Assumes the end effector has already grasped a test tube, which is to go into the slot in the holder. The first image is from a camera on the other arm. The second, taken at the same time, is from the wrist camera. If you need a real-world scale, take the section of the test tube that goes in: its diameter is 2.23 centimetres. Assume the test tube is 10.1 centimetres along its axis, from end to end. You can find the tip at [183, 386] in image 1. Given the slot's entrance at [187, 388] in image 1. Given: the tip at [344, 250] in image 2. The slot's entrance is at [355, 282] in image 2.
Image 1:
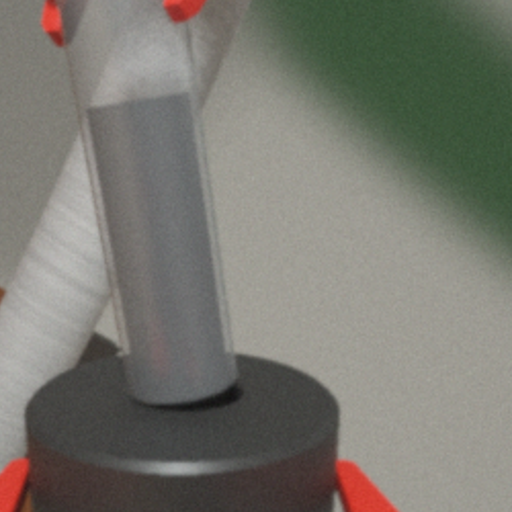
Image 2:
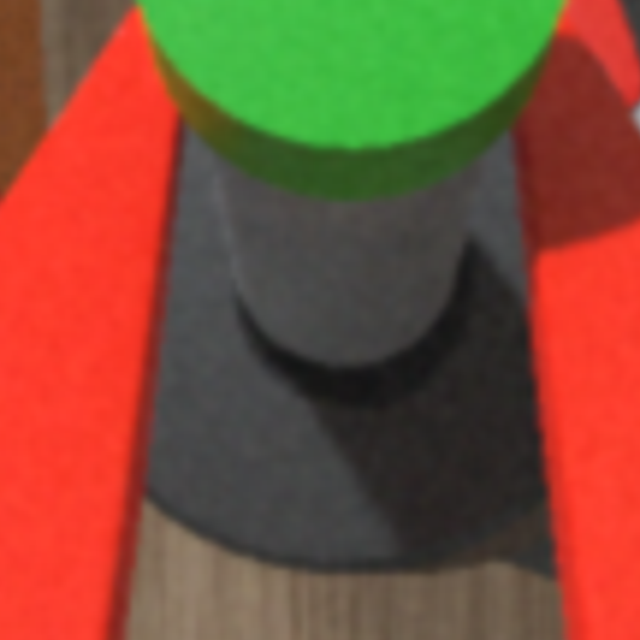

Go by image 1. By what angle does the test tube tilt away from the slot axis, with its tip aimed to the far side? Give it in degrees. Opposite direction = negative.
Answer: -1
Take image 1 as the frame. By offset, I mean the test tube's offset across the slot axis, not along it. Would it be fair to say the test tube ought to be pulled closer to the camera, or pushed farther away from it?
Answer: pushed
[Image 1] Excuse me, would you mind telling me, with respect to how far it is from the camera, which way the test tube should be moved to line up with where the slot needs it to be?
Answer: Farther from the camera
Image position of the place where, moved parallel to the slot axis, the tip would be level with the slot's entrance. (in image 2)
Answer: [346, 252]
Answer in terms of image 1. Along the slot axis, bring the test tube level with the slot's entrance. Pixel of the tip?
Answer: [183, 393]
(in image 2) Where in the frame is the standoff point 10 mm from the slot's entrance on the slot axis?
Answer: [342, 270]
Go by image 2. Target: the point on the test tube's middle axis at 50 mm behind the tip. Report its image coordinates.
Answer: [347, 129]
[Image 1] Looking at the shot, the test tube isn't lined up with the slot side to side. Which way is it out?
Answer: Left
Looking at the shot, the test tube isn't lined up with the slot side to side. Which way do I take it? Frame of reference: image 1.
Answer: Right
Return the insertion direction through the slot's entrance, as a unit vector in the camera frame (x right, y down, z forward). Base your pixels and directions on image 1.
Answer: [0.01, 0.94, 0.34]
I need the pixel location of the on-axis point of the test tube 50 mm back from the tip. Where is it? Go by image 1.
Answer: [142, 133]
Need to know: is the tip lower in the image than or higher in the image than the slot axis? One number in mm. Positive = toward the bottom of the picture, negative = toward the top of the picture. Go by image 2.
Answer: -2.9
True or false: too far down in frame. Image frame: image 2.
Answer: False
